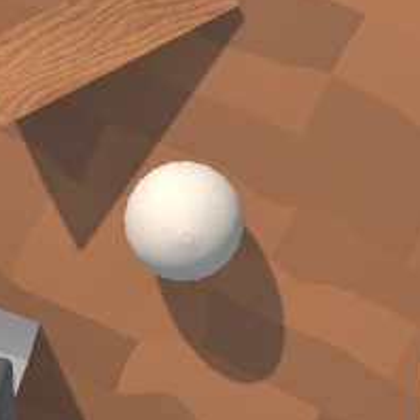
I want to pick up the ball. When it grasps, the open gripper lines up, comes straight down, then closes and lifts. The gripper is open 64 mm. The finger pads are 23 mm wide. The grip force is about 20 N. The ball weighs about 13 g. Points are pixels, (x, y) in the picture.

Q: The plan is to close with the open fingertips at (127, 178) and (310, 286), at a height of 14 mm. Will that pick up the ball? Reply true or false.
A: true
